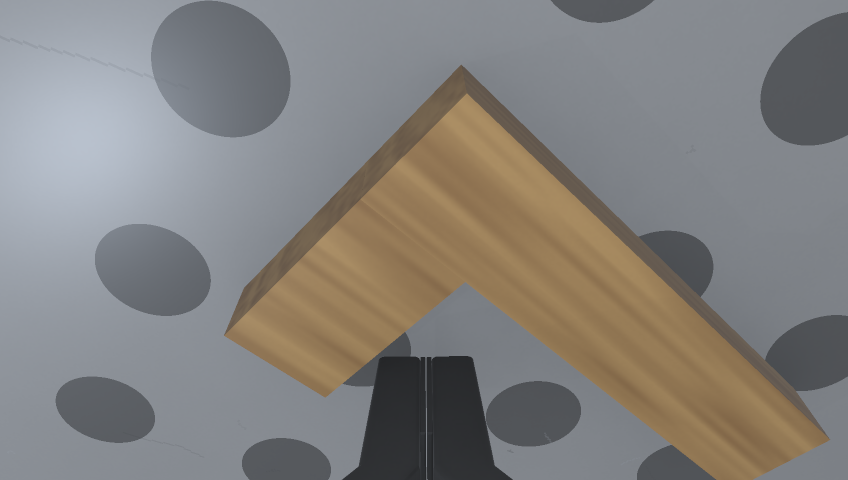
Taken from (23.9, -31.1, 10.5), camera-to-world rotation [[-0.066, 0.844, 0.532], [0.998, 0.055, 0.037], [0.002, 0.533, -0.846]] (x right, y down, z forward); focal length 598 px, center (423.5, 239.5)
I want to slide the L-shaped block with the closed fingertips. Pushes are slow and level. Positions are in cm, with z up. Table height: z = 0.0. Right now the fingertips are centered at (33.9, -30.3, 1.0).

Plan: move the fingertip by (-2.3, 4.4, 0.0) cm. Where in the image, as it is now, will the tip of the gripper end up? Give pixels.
(644, 323)

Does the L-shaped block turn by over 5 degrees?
Yes.
